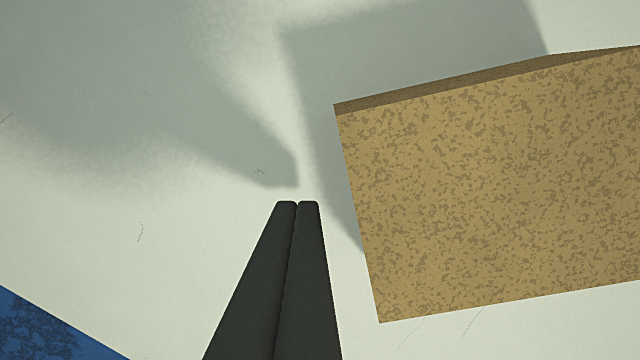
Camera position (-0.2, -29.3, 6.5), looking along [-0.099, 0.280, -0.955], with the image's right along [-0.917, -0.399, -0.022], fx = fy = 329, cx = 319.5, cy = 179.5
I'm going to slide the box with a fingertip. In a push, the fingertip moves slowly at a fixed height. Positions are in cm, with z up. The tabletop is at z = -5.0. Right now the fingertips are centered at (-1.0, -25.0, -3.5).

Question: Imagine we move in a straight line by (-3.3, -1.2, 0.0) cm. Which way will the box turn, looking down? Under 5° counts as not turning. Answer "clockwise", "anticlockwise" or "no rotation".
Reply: anticlockwise

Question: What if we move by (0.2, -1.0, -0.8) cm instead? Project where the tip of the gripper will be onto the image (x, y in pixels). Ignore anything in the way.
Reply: (306, 175)

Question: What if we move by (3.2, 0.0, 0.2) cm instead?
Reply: (203, 176)

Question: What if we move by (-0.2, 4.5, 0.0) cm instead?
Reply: (256, 318)

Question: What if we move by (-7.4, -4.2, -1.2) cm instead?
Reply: (542, 176)
